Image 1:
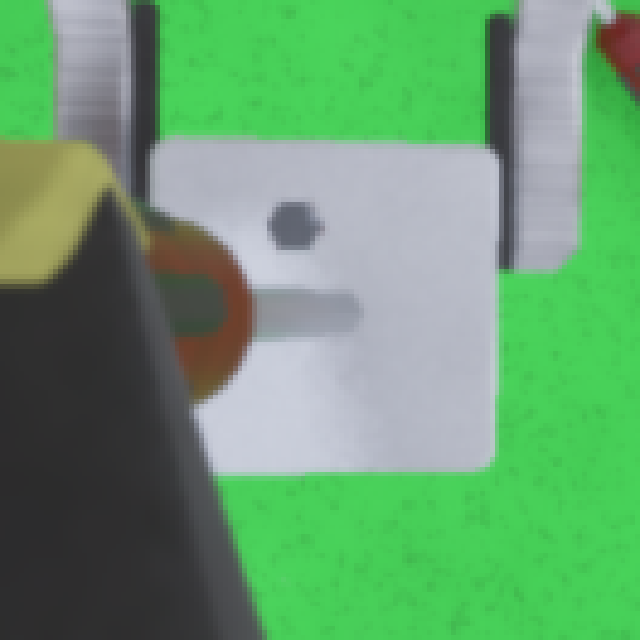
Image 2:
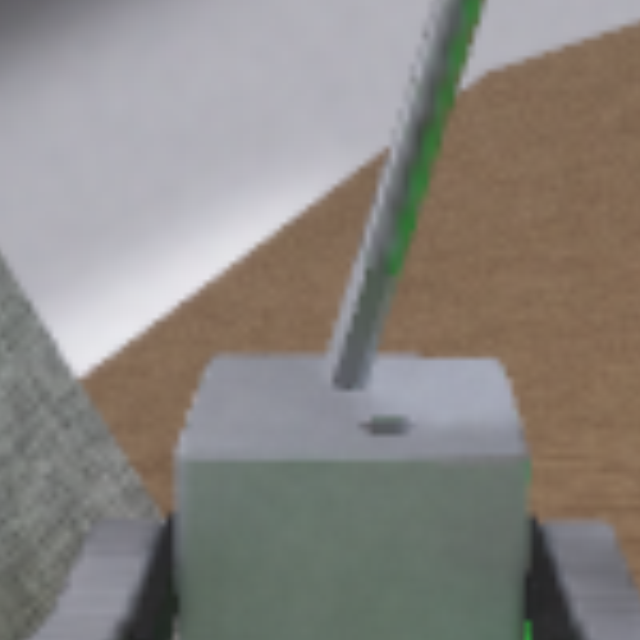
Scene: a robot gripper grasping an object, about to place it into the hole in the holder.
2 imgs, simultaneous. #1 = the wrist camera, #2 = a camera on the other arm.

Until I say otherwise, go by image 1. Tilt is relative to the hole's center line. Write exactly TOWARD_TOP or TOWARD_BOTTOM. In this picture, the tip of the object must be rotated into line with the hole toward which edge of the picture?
TOWARD_TOP
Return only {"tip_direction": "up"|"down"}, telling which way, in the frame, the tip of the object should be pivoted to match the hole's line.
{"tip_direction": "up"}
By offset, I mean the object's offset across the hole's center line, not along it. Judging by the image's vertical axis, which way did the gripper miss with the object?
Down
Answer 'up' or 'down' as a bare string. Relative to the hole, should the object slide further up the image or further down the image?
up
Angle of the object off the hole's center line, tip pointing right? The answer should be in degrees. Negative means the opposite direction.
16
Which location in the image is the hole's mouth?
(294, 226)
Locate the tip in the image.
(340, 312)
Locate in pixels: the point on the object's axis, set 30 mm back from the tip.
(217, 314)
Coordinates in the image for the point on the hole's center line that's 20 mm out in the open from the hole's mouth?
(295, 229)
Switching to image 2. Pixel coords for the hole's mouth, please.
(387, 425)
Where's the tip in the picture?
(342, 382)
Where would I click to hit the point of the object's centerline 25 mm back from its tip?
(434, 83)
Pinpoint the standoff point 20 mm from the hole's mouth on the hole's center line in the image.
(390, 163)
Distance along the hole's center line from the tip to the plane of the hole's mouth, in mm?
1.3 mm
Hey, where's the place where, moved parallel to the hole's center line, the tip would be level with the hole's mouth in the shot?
(342, 398)
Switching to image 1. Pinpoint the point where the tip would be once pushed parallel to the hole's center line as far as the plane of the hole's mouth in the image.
(340, 311)
